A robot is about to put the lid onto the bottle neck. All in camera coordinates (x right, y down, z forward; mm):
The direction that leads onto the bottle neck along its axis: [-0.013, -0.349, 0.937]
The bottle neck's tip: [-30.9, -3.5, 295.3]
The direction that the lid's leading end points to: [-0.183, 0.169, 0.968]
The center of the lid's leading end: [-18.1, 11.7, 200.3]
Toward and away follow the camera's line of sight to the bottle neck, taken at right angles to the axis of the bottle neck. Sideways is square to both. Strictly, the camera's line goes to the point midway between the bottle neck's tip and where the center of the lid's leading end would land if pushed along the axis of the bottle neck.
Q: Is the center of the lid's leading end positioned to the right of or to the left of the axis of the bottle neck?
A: right
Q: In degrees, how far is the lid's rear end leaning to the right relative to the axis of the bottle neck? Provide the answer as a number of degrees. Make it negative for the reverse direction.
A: 3
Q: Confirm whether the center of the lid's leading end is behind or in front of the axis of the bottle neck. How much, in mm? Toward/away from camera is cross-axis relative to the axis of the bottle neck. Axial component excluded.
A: in front, 21 mm
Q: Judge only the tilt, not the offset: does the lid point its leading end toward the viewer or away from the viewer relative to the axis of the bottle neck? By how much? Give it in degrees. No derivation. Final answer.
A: away, 32 degrees
